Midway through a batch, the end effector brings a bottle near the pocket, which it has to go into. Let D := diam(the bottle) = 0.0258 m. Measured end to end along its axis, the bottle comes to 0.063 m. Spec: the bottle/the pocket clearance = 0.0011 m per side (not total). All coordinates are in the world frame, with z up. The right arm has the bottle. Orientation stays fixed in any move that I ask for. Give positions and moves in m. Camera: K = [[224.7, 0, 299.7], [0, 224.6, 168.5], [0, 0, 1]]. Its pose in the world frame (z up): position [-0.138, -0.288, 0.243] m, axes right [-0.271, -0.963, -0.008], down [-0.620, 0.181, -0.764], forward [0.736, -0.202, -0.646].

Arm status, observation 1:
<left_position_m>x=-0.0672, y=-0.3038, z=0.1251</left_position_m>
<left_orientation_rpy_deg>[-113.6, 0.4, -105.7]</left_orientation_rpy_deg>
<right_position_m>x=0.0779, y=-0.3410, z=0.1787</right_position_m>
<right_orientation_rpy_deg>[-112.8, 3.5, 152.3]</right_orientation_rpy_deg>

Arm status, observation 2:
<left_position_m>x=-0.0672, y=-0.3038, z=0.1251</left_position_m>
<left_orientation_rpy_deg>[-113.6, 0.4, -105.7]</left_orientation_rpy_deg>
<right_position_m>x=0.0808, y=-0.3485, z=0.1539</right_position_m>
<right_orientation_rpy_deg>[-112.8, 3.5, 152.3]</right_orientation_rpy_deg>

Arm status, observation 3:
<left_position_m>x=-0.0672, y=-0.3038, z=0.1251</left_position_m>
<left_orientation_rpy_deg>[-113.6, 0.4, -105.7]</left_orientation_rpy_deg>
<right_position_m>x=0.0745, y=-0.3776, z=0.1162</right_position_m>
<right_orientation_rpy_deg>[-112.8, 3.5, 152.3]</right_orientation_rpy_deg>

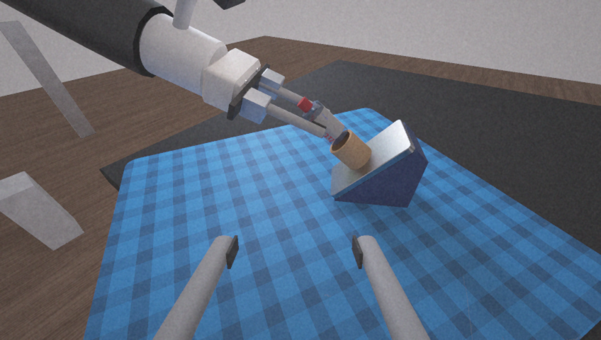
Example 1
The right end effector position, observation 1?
x=0.0779, y=-0.3410, z=0.1787
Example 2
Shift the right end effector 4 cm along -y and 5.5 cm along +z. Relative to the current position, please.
x=0.0000, y=-0.0400, z=0.0550
